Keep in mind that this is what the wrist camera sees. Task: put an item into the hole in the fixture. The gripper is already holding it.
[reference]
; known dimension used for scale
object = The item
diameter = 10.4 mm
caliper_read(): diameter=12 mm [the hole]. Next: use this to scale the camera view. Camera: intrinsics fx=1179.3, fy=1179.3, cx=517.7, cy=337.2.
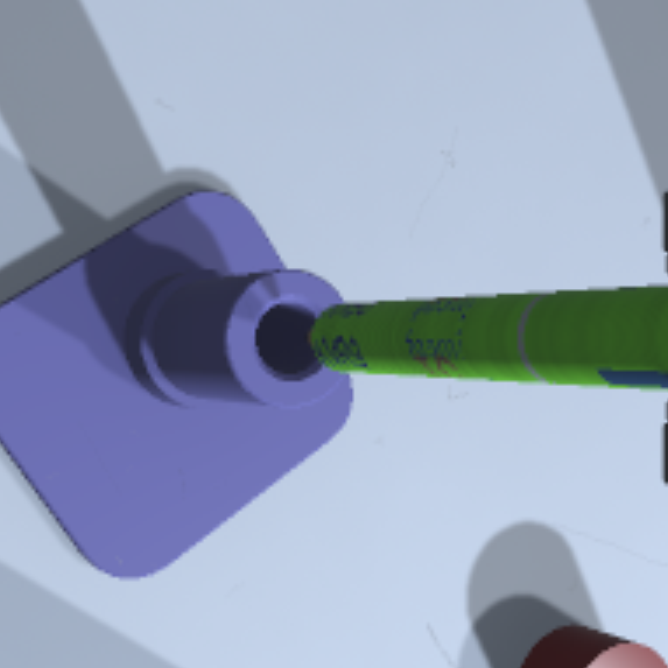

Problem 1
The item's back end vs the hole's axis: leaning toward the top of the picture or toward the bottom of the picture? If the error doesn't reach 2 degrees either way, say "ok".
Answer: ok
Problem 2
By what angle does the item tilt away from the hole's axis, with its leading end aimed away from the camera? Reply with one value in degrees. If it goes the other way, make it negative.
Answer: 1
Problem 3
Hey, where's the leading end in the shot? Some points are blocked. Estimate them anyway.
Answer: (308, 337)
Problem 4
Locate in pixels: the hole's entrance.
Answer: (292, 338)
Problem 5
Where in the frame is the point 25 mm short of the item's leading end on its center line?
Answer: (376, 337)
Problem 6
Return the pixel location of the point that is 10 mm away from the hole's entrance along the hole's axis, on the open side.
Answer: (318, 337)
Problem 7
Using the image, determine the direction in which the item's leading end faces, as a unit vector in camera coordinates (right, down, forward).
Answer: [-0.55, 0.00, 0.84]
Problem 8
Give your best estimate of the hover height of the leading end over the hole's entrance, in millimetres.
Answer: 5 mm
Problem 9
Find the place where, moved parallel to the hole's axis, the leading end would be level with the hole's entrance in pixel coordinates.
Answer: (296, 337)
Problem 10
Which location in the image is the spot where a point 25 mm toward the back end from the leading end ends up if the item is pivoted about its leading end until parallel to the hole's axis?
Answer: (380, 336)
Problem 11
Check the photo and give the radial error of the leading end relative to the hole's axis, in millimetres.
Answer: 1 mm
